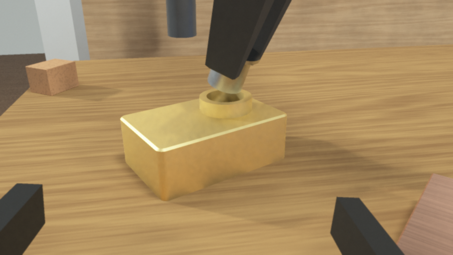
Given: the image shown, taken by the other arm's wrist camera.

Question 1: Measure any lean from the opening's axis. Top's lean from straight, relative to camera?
8.7° toward the camera.

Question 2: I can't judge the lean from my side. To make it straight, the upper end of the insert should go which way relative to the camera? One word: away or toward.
away

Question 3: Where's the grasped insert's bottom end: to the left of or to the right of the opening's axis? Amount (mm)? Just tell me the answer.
1 mm left

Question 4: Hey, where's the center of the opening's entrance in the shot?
(225,95)

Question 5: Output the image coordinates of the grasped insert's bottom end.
(224,84)

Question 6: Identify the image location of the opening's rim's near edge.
(225,102)

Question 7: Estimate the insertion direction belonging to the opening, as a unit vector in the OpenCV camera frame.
[0.01, 0.92, 0.40]

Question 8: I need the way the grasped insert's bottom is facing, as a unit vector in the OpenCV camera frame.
[-0.31, 0.81, 0.51]

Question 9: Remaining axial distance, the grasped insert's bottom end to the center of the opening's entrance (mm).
6 mm

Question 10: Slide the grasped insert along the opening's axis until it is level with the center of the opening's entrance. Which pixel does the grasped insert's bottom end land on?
(224,95)

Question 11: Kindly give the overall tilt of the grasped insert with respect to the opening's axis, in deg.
20.1
